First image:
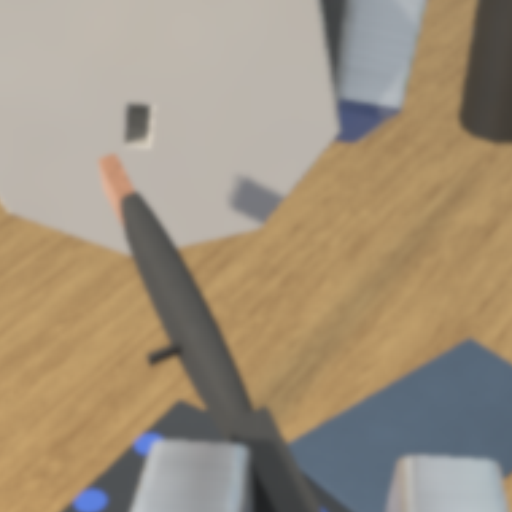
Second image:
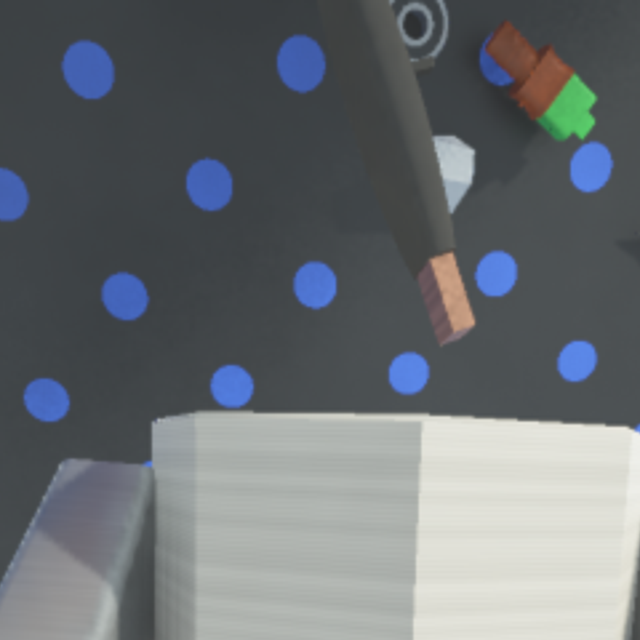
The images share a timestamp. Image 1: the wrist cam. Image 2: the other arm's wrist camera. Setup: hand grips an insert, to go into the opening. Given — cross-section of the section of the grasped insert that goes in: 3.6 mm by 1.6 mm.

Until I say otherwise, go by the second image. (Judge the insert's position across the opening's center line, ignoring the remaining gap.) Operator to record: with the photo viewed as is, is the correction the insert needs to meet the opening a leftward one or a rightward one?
Leftward

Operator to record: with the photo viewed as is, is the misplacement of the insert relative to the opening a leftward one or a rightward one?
Rightward

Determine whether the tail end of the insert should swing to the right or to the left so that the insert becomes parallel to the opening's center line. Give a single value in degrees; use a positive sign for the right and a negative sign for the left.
21

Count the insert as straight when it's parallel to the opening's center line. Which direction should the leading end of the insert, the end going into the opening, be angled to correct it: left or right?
left

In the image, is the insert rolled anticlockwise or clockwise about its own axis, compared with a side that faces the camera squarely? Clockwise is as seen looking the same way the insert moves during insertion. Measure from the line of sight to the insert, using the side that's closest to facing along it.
Anticlockwise

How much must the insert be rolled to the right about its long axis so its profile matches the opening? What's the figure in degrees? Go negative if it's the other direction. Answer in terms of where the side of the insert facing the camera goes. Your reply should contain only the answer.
-11

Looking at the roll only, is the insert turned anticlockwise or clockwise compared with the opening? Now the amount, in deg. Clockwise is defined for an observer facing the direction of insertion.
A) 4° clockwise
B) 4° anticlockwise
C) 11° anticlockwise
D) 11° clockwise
C

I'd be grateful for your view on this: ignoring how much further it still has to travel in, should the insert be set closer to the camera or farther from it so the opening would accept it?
farther

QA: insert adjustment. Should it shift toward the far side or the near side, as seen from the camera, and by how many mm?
Far side, 1 mm

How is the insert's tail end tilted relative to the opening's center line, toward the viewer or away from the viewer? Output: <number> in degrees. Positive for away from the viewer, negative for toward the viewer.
1
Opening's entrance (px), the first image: (138, 126)
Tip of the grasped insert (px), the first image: (109, 171)
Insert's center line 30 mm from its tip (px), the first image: (269, 482)
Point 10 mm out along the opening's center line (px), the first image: (145, 216)
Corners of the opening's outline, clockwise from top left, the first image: (127, 104), (152, 106), (149, 147), (125, 145)
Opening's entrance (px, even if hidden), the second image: (410, 429)
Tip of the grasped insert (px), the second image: (456, 335)
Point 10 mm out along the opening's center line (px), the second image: (417, 278)
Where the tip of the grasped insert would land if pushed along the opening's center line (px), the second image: (452, 430)
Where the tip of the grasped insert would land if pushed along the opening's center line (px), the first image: (106, 114)

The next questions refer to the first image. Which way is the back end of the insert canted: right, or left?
It's canted right.

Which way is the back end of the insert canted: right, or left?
It's canted right.
